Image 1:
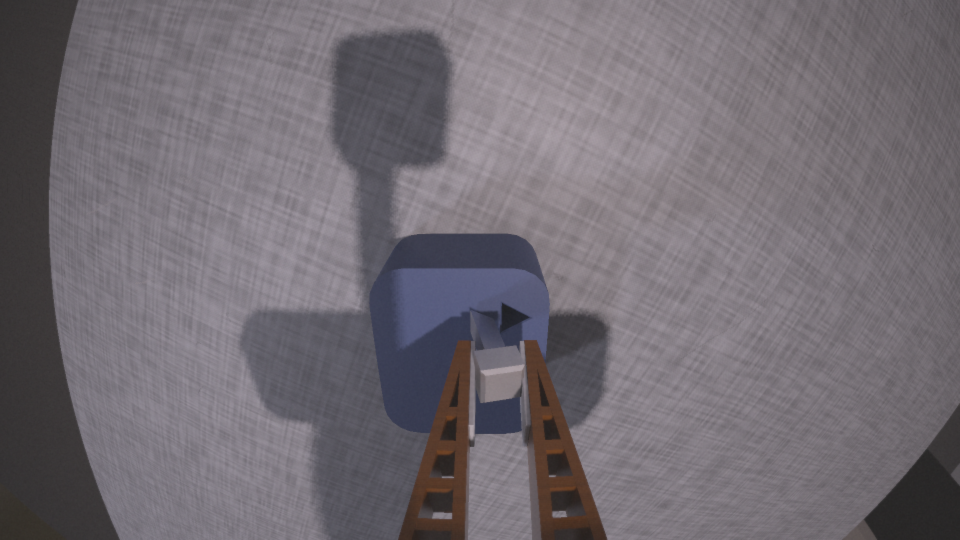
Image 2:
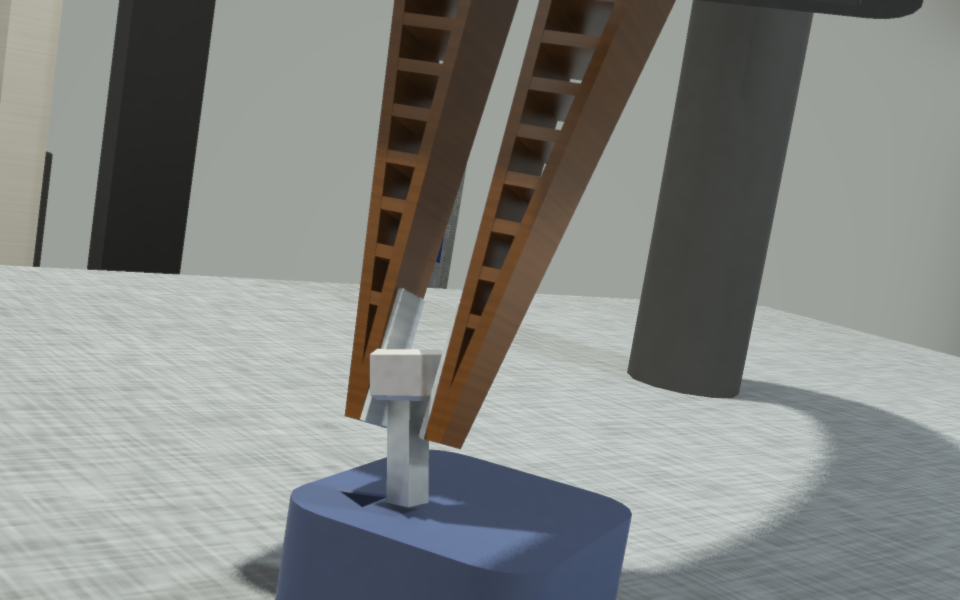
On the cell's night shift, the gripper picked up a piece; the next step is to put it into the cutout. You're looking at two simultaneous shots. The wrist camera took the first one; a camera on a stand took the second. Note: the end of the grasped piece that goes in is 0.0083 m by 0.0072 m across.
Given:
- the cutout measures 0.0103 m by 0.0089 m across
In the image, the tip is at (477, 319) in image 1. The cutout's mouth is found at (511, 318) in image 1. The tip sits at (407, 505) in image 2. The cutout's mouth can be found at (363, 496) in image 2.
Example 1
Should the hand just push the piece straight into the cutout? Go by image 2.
No. Swing the piece's back end 9 degrees right and 11 degrees closer to the camera, pivoting on its tip. Shift the piece 9.1 mm left and 4.8 mm farther from the camera. Then guide it straight in.
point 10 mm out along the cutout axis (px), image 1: (512, 334)
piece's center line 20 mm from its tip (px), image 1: (493, 360)
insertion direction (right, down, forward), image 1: [0.00, -0.39, 0.92]
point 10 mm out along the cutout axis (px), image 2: (370, 449)
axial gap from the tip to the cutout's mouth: 1.1 mm
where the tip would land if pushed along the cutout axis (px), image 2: (407, 510)
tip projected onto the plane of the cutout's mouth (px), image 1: (478, 318)
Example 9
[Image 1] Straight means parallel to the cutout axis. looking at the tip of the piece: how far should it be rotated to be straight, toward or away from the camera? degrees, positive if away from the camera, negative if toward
+6°
